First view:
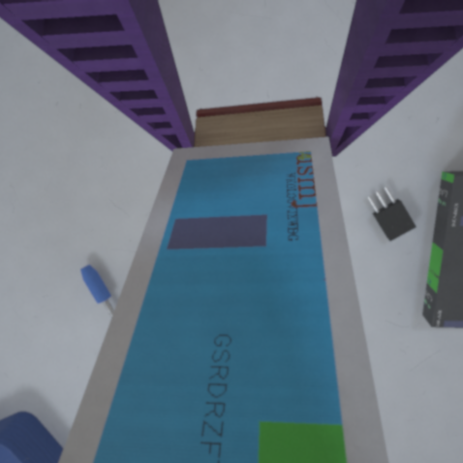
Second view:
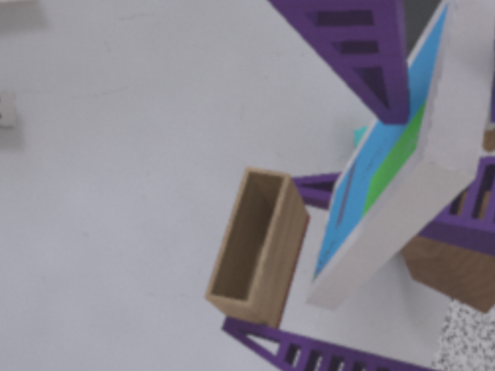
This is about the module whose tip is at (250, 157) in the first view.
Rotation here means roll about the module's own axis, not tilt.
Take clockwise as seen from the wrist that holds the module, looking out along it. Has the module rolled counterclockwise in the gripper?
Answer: no
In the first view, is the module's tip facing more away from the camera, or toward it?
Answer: away
